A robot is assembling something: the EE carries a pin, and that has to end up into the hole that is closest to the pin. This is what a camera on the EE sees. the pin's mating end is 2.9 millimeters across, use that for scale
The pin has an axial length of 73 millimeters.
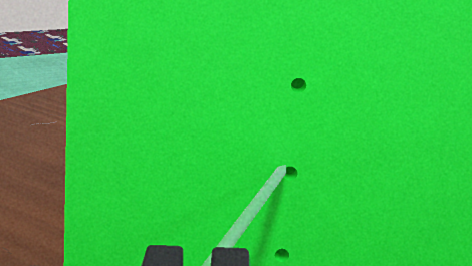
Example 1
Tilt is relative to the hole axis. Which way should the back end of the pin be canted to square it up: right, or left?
It should be canted right.

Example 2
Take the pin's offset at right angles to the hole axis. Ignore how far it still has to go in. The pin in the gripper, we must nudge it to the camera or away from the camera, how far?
Away from the camera, 3.1 mm.

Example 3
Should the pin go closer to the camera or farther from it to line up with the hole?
Farther

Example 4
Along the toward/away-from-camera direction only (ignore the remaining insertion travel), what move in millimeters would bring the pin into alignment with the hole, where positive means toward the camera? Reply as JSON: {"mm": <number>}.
{"mm": -3.1}

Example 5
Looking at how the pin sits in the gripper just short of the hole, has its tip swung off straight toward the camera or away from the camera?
Its tip has swung 4° away from the camera.

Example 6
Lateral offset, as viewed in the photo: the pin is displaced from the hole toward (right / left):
Left

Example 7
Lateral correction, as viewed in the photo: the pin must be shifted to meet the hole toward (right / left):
Right
